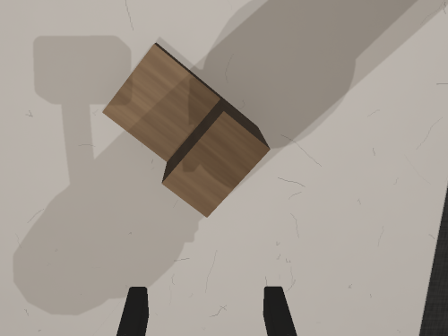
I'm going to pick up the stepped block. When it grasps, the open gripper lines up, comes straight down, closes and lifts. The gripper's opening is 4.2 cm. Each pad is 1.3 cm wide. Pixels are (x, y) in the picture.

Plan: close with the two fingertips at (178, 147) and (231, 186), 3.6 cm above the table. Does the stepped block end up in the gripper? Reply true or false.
true
